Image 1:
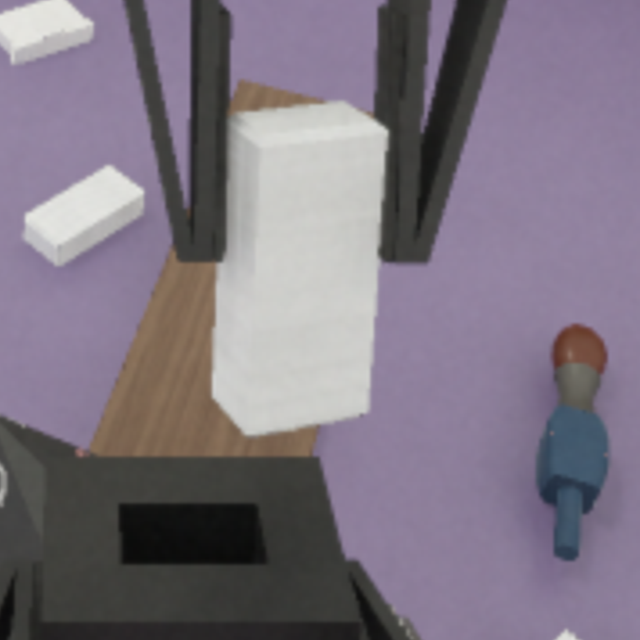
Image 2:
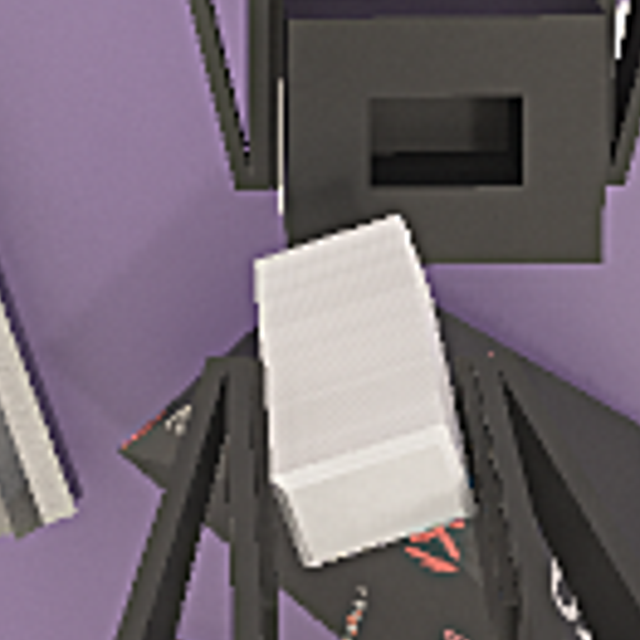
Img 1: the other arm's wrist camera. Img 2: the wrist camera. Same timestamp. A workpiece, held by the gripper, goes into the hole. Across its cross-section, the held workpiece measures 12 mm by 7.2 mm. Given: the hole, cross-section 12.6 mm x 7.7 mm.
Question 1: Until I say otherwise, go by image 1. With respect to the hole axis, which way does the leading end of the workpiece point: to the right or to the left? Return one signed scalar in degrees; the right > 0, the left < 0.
+0.4
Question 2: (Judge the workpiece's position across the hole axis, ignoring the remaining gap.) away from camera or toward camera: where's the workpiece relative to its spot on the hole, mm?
away from camera, 9 mm
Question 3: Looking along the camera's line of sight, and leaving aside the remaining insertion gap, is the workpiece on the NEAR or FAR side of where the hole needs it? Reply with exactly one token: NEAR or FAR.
FAR
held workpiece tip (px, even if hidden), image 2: (341, 271)
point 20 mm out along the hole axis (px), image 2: (485, 246)
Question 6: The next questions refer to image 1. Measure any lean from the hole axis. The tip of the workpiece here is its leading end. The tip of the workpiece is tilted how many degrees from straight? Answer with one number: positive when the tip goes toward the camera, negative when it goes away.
+5.6°
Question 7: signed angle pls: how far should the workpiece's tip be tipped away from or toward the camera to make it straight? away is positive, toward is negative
+5.6°
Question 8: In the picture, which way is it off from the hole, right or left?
right
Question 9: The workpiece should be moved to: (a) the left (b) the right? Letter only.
a
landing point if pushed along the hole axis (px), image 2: (334, 233)
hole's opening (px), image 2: (446, 142)
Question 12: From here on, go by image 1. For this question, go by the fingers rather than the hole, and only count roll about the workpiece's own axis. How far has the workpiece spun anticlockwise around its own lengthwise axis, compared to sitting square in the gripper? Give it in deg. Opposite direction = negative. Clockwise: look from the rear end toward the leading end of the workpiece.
+19.0
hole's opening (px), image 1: (191, 532)
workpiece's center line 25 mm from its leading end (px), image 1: (303, 154)
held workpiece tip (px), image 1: (288, 411)
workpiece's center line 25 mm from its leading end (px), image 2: (371, 471)
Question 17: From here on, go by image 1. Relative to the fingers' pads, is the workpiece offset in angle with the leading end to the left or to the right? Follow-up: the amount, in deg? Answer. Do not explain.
0.0°
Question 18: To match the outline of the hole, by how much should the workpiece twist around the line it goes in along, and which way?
Clockwise, 19.0°.
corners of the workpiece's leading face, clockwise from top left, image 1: (223, 405), (324, 387), (354, 417), (250, 437)
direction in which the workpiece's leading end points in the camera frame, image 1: [-0.01, 0.96, 0.28]
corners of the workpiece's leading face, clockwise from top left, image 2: (267, 261), (393, 220), (415, 281), (290, 321)
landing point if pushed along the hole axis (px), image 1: (284, 475)
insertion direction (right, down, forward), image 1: [0.00, 0.93, 0.38]
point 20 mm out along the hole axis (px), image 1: (199, 339)
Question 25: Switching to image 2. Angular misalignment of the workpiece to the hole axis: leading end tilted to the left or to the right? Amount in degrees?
right, 1.8°
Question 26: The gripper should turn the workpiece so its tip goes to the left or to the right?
So the tip goes to the left.
